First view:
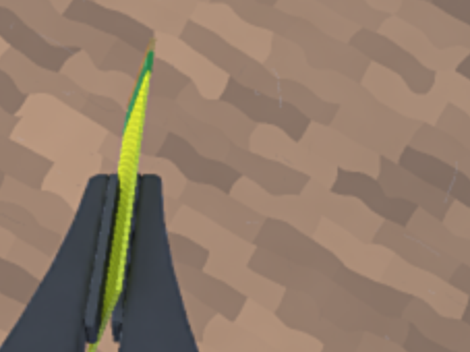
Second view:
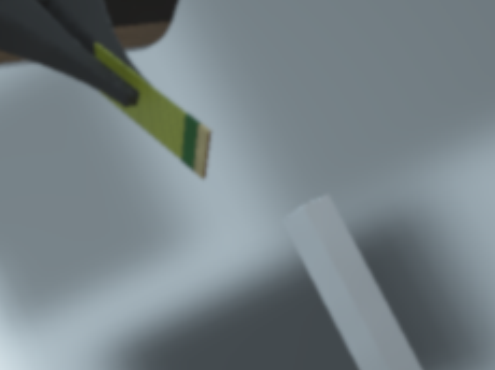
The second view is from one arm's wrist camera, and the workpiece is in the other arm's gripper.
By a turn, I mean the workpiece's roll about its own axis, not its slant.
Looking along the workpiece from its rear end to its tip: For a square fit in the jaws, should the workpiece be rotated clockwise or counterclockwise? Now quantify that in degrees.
19° counterclockwise

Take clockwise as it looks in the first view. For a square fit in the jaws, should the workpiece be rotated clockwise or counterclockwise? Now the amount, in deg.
19° counterclockwise

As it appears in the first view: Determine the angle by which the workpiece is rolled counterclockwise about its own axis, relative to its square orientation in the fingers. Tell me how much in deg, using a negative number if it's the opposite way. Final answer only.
-19

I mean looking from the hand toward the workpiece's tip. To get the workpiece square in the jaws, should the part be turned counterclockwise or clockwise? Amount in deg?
19° counterclockwise
